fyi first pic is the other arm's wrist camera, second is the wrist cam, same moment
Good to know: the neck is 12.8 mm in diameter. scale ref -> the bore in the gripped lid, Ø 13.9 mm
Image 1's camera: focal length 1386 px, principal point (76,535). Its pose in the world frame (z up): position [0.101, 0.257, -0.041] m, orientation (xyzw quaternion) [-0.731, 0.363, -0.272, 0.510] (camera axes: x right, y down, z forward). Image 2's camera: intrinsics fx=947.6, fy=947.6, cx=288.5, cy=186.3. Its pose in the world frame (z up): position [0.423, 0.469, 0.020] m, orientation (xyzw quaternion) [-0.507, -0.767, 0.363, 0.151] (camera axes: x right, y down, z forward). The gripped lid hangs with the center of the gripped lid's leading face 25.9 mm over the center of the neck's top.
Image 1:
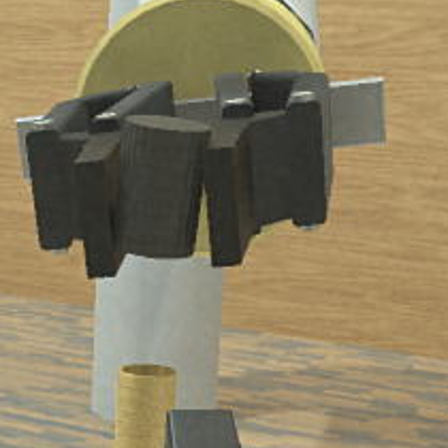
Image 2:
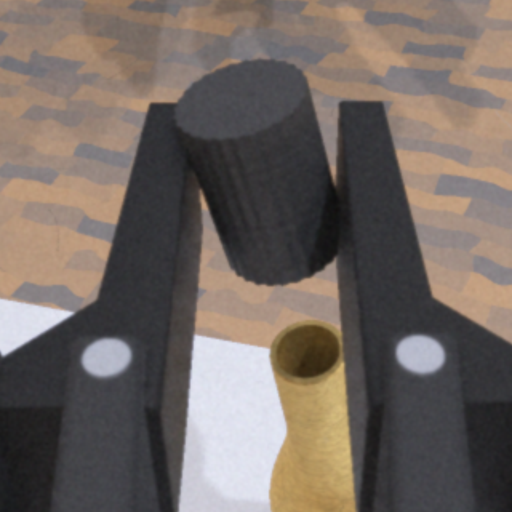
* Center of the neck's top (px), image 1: (147,369)
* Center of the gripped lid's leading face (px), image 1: (152,248)
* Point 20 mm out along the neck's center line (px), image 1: (151,276)
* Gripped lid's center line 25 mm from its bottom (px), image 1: (168,125)
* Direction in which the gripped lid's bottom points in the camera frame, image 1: [-0.10, 0.90, 0.43]
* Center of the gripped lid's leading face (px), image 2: (285,242)
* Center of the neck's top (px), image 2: (307,350)
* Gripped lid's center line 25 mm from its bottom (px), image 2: (241,100)
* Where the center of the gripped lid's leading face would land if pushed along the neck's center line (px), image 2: (307,349)
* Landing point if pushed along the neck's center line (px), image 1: (146,370)
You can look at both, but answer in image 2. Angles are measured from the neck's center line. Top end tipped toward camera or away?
away
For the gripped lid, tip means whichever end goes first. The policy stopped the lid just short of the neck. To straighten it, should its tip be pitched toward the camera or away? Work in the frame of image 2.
Its tip should be pitched away from the camera.
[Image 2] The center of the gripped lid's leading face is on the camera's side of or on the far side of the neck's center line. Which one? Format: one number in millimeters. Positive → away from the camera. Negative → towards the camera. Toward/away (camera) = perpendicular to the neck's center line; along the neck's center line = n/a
+0.3
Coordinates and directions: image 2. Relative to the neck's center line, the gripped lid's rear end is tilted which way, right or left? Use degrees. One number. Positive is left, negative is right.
+4
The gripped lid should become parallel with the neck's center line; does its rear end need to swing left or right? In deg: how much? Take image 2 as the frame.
Right, 4 degrees
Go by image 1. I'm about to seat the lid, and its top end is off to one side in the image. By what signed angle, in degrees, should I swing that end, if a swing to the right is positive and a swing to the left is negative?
-5°
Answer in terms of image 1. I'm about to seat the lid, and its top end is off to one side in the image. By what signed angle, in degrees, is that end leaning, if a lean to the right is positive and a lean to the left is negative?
5°
